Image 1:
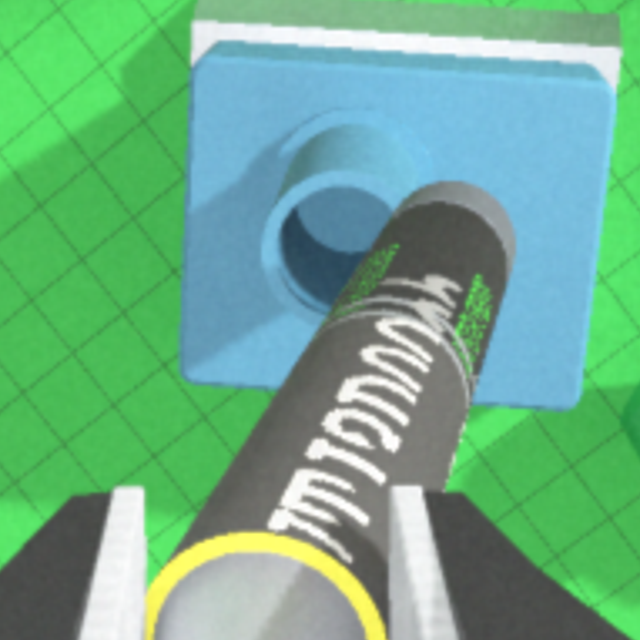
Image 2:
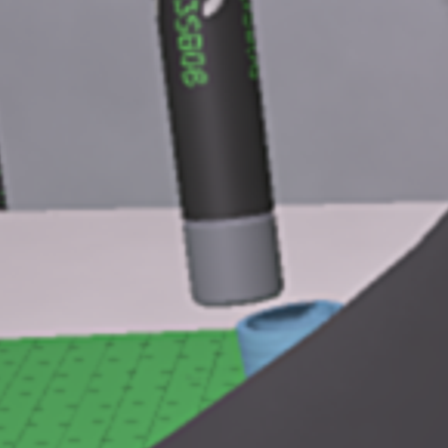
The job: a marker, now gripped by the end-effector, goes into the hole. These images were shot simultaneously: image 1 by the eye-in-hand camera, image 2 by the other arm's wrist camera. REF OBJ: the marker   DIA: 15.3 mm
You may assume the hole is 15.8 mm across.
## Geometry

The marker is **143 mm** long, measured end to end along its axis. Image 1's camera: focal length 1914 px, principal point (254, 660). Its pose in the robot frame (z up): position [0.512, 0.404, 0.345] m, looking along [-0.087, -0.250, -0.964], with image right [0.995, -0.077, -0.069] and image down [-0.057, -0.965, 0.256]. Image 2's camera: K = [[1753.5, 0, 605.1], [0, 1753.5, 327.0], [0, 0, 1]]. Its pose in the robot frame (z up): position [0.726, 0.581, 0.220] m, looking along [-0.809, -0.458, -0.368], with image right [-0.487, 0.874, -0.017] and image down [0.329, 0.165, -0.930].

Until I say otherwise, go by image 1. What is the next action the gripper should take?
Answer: Swing the marker's tail end 6 deg right, pivoting on its leading end. Shift the marker 12.8 mm left and 2.4 mm down in the image. Then slide it straight in.
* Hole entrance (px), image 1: (341, 252)
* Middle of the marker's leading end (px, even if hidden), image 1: (450, 245)
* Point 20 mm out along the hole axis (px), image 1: (334, 288)
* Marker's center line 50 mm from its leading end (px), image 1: (399, 355)
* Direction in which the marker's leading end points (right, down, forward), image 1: [0.19, -0.40, 0.90]
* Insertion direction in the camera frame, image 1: [0.08, -0.39, 0.92]
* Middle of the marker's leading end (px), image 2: (239, 299)
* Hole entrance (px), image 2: (290, 316)
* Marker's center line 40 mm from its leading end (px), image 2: (209, 57)
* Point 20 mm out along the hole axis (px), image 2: (269, 205)
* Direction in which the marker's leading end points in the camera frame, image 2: [0.08, 0.98, 0.19]
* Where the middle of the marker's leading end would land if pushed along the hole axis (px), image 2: (247, 340)
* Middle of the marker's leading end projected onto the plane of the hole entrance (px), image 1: (449, 234)
